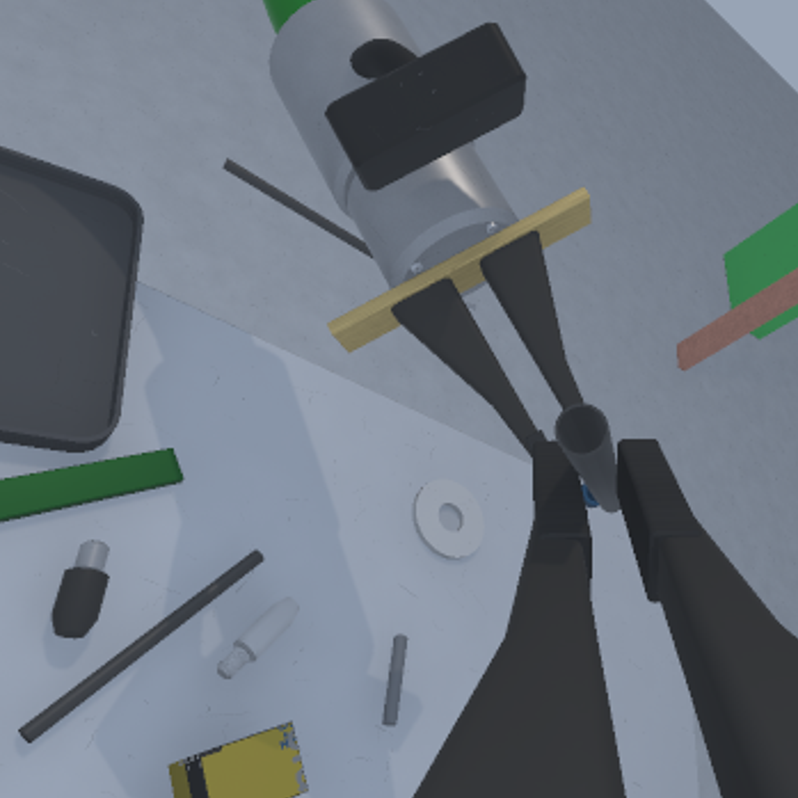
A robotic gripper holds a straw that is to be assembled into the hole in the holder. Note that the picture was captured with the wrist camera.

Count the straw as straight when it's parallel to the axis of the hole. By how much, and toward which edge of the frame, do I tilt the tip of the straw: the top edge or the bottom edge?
2° toward the top edge

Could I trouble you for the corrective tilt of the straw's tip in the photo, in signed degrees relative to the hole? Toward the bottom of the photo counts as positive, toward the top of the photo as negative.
-2°

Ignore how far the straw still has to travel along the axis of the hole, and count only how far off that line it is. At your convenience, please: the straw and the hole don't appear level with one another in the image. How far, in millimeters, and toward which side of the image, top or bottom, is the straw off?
Toward the bottom, 5.2 mm

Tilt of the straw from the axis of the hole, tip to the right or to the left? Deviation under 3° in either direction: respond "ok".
Right

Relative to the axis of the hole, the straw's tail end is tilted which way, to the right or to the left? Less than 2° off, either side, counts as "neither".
Left

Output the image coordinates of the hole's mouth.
[597, 490]

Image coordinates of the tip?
[611, 500]

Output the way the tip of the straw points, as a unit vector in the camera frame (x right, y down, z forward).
[0.13, 0.19, 0.97]

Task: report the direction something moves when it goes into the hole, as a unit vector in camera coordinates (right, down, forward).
[0.01, 0.15, 0.99]

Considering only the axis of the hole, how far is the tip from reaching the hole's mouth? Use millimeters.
Can't tell exactly when looking along the axis: about 44 to 72 mm. A look from the side would settle it.

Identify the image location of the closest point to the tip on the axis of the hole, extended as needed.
[610, 481]

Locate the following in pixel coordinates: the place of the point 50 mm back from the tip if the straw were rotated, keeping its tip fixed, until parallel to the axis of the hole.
[631, 492]

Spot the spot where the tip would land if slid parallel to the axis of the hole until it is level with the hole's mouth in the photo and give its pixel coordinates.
[597, 505]

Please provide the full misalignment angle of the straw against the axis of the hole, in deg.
7°
